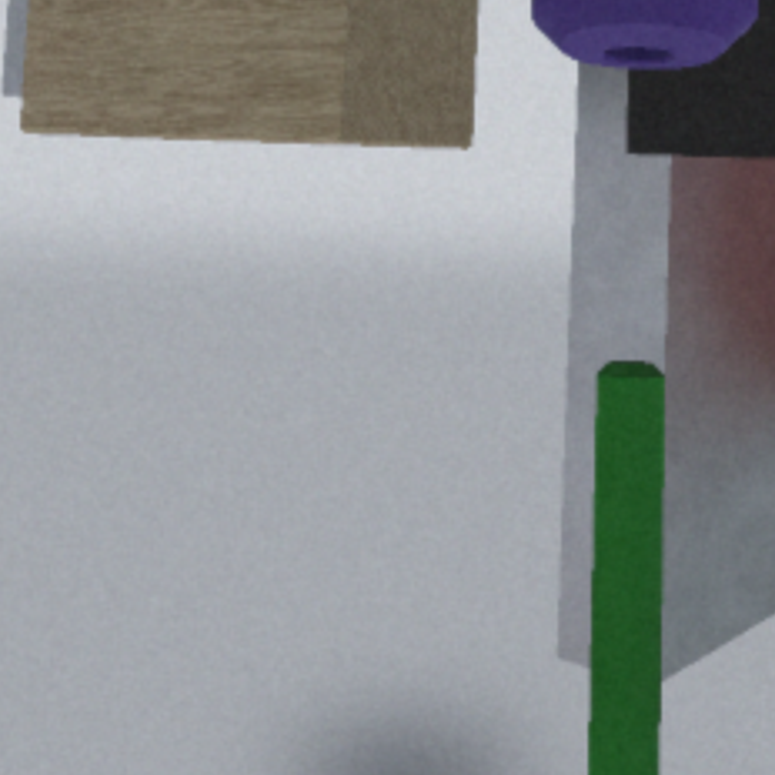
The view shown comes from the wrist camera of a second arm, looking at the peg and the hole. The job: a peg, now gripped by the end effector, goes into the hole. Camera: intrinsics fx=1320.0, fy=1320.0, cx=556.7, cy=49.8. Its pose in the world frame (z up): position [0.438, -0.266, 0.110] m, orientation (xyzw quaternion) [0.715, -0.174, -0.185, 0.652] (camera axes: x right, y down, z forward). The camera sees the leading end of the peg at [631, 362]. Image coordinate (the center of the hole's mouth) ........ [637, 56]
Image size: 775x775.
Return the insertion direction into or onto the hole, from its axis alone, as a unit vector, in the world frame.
[-0.07, -0.12, -0.99]
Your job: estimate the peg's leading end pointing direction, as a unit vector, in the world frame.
[-0.04, -0.05, -1.00]
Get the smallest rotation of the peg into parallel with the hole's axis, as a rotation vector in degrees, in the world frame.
[-4, 2, 0]
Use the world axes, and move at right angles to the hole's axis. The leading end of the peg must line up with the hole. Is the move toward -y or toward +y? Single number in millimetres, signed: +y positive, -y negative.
0.0
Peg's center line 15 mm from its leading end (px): [626, 592]
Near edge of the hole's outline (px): [637, 48]
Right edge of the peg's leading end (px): [653, 363]
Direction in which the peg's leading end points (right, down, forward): [0.03, -0.99, 0.15]
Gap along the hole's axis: 21.5 mm
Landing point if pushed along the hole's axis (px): [637, 56]
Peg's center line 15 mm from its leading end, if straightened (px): [626, 596]
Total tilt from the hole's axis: 4.3°
